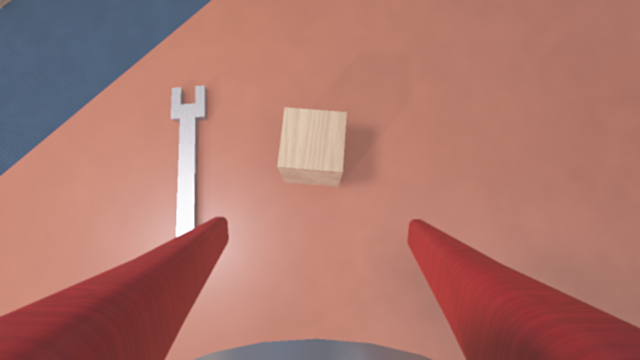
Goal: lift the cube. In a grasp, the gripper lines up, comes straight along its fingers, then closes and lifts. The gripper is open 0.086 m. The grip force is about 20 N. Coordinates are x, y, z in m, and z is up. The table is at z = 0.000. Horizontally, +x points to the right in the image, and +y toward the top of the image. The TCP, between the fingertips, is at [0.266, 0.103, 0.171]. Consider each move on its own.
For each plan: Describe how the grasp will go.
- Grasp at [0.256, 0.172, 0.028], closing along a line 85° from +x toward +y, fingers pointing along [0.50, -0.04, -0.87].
A finger hits the cube on the way in.
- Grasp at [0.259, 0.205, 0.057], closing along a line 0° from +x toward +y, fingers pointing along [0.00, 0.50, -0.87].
It's held firmly, and lifts cleanly.
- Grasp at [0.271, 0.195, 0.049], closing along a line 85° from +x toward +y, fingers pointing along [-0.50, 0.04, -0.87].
It's held firmly, and lifts cleanly.
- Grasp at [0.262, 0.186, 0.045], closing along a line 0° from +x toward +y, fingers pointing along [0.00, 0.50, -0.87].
It's held firmly, and lifts cleanly.
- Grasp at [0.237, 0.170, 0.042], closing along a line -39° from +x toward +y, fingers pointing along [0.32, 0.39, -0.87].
It slips out as the fingers close.
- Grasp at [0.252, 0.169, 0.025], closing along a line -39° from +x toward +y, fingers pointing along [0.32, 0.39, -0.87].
It slips out as the fingers close.
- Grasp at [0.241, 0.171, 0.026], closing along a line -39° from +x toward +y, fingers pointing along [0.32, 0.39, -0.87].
It slips out as the fingers close.
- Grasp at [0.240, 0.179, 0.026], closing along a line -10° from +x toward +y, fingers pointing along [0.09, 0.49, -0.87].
A finger hits the cube on the way in.
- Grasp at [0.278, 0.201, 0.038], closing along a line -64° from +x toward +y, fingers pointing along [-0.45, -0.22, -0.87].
It slips out as the fingers close.
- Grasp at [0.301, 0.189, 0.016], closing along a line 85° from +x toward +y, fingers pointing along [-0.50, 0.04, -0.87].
The fingers miss it, and close on air.
